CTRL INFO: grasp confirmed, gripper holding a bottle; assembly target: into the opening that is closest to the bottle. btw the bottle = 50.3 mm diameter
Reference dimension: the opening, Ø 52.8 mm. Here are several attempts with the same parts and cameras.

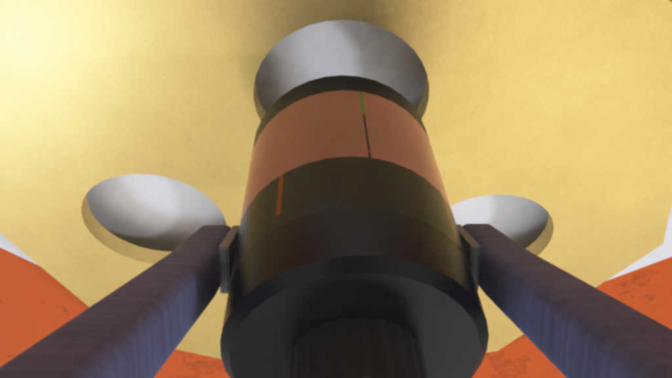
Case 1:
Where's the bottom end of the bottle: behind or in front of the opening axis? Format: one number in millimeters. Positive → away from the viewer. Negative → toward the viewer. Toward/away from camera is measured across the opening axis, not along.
6.9
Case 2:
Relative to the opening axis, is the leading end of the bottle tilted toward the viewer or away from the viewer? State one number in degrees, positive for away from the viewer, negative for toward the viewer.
10
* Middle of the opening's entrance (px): (341, 99)
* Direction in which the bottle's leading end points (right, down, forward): [-0.03, -0.60, 0.80]
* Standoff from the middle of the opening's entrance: 15.9 mm

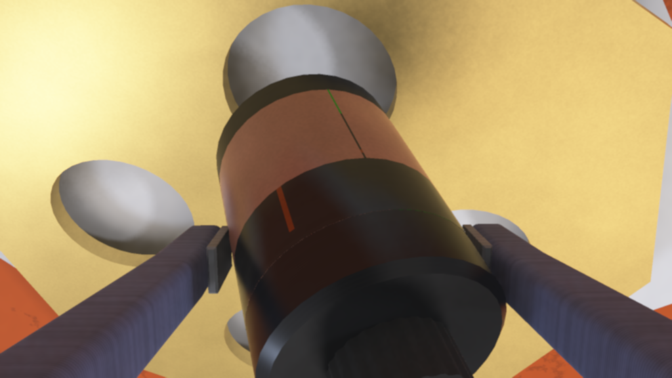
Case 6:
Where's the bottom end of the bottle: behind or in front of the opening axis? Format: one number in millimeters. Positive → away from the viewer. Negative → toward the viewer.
9.3
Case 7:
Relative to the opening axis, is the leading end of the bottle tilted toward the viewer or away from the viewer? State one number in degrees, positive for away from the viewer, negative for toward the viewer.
4
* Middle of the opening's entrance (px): (309, 90)
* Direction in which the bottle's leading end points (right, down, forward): [-0.27, -0.60, 0.75]
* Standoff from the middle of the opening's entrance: 18.2 mm

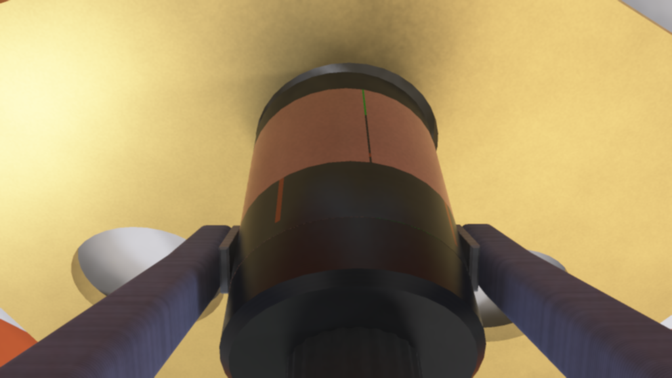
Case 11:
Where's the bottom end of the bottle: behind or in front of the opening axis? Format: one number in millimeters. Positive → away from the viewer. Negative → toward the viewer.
-0.1
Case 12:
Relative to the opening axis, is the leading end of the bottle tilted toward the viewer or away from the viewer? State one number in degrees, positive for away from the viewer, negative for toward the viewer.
0
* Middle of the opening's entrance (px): (347, 146)
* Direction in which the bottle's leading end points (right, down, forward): [-0.02, -0.63, 0.77]
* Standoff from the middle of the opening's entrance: 0.7 mm

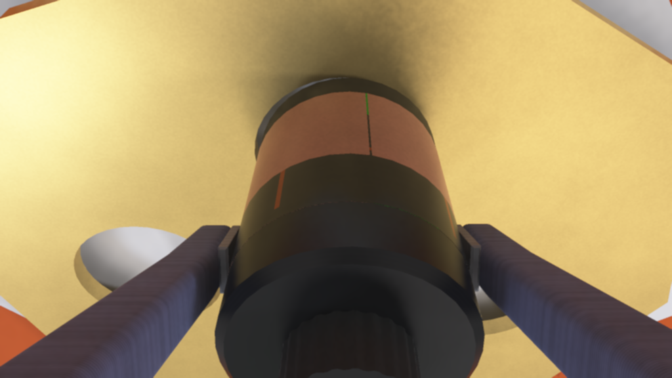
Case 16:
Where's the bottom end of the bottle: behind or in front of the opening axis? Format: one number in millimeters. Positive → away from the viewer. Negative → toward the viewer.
-2.2
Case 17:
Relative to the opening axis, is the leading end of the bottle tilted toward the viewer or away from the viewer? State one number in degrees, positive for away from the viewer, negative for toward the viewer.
7
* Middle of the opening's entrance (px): (343, 155)
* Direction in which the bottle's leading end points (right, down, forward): [0.01, -0.57, 0.82]
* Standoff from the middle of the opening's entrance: 3.2 mm

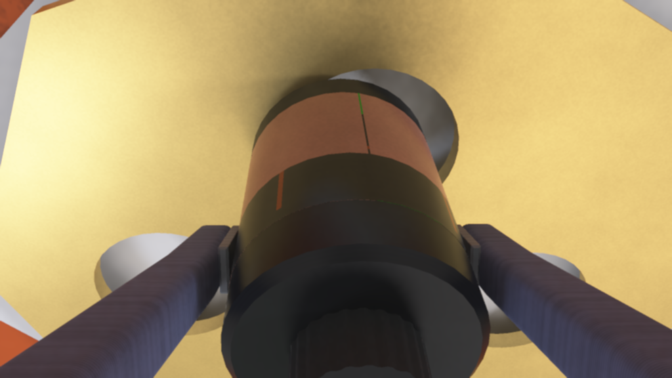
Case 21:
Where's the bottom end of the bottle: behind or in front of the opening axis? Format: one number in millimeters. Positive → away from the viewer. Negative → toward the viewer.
-1.0
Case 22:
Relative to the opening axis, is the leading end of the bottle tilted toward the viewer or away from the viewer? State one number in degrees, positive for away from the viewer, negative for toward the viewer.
3
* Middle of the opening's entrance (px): (370, 151)
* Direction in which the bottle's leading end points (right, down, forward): [-0.04, -0.56, 0.83]
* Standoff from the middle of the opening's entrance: 3.0 mm

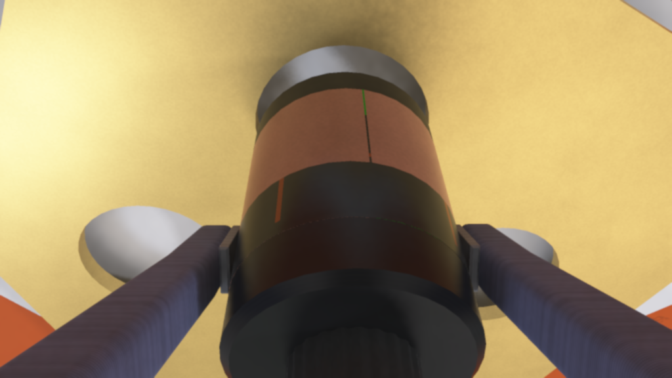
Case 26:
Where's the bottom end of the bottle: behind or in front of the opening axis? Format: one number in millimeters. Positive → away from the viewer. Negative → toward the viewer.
0.0
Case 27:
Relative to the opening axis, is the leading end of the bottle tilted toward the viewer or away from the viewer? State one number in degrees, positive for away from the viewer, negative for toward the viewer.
0
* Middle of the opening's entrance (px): (342, 126)
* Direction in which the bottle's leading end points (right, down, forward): [-0.02, -0.63, 0.77]
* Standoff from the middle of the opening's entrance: 11.2 mm

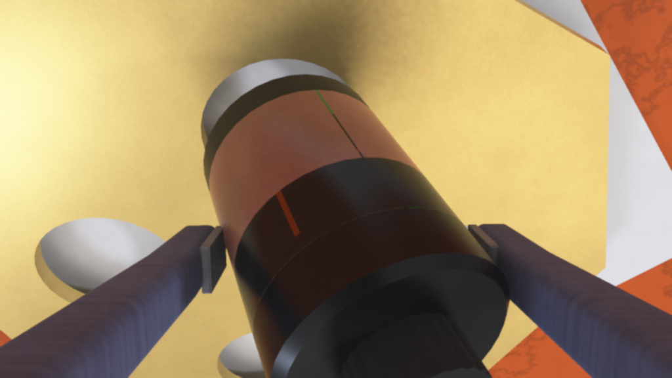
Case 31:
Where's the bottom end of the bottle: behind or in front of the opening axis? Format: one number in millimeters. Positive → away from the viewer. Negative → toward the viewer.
-6.9
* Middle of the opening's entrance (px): (285, 135)
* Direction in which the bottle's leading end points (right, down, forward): [-0.35, -0.59, 0.72]
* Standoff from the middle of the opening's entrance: 19.6 mm

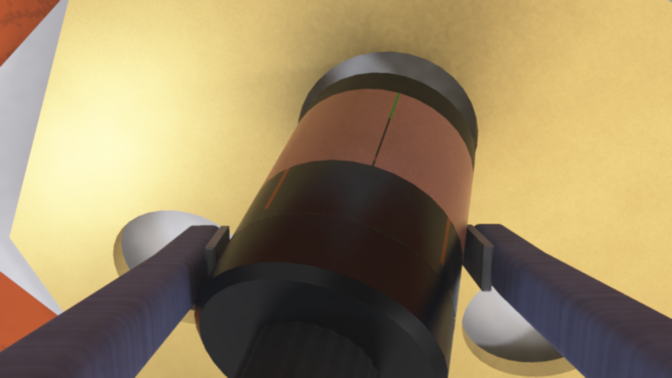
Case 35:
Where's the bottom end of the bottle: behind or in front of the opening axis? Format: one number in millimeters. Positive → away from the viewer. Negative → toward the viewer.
0.7
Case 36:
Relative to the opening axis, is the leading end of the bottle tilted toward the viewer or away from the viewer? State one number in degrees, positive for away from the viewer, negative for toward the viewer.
-8
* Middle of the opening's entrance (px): (386, 139)
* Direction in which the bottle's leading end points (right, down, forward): [0.26, -0.62, 0.74]
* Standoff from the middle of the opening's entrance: 4.7 mm
